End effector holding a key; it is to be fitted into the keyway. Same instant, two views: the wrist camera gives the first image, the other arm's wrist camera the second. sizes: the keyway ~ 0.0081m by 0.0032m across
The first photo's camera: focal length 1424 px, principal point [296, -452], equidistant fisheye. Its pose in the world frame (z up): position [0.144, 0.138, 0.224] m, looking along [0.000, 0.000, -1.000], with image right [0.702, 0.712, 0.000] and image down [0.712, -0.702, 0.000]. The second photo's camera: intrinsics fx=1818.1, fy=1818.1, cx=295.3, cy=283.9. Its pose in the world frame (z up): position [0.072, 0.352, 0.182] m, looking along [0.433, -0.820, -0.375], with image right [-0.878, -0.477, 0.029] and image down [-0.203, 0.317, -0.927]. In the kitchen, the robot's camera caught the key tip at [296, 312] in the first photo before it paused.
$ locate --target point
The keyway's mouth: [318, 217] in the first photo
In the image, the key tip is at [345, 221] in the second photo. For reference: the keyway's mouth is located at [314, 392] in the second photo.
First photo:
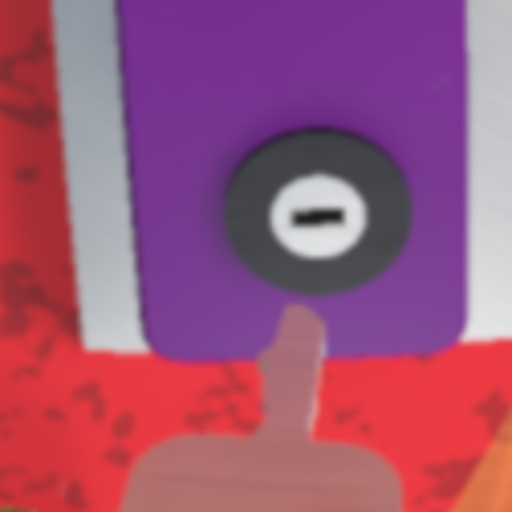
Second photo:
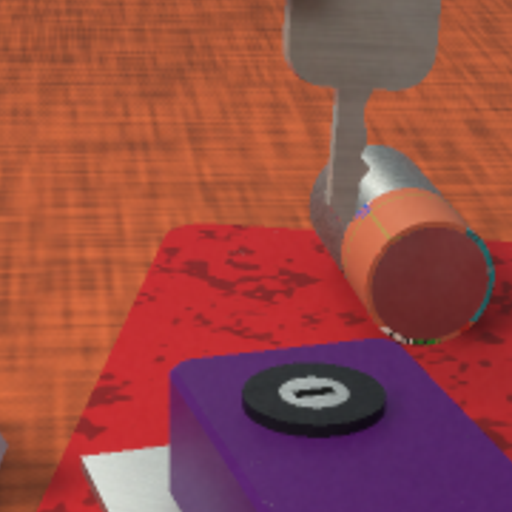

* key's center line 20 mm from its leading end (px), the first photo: [277, 423]
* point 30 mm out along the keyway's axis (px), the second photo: [319, 245]
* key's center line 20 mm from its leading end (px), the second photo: [354, 111]
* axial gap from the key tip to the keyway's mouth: 36 mm
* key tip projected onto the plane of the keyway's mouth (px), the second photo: [338, 401]
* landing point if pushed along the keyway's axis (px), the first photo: [296, 188]
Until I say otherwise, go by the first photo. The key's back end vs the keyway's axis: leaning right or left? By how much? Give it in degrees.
6 degrees left
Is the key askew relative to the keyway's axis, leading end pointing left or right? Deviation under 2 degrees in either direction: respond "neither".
right
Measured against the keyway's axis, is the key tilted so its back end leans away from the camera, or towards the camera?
away
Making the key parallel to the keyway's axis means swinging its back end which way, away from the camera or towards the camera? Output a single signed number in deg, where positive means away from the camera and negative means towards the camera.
-9
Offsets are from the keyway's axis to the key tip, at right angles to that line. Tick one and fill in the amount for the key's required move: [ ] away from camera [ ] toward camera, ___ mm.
Away from camera, 5 mm
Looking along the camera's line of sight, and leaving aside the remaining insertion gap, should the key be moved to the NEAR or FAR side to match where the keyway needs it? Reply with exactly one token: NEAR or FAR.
FAR
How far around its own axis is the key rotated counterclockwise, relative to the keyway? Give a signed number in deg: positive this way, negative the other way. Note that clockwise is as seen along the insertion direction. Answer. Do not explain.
-2
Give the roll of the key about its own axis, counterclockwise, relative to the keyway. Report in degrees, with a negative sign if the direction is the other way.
-2
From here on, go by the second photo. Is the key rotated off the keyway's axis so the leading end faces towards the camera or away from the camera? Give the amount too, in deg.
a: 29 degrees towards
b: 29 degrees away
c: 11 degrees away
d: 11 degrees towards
d
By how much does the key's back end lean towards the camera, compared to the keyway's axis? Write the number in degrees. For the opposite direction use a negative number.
-11
